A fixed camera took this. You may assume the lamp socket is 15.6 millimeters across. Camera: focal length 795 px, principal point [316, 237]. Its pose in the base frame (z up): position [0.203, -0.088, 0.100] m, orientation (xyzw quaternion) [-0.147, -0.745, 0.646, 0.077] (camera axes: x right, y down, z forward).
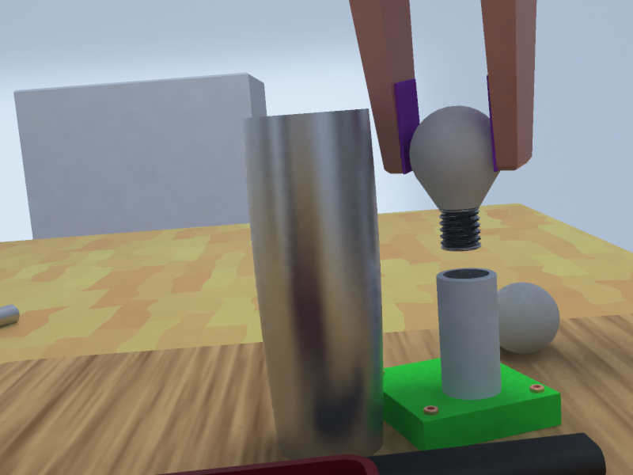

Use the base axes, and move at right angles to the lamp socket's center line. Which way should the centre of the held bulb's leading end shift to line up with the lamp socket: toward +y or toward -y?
+y

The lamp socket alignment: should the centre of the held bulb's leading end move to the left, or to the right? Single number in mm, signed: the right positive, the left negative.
1.3

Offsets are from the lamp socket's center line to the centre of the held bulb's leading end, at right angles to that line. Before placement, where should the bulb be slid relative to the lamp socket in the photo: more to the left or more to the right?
It should be slid more to the right.

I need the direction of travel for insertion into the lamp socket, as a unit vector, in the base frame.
[0.00, 0.00, -1.00]

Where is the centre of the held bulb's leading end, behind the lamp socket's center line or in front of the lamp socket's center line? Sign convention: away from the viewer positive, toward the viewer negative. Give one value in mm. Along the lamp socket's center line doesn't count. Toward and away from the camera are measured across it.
0.5

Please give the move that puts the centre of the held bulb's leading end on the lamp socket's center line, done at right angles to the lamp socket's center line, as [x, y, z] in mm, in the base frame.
[-0.9, 1.1, 0.0]

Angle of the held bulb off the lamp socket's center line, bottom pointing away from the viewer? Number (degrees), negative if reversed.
0
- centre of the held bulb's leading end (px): [460, 247]
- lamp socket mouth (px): [466, 273]
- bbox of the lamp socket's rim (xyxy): [443, 269, 489, 278]
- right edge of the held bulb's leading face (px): [481, 247]
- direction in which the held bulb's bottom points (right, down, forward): [0.08, 0.99, 0.15]
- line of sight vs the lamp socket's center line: 78 degrees
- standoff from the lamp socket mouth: 8.9 mm
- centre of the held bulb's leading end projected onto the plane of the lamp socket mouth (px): [462, 273]
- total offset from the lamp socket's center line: 1.4 mm
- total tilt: 0 degrees
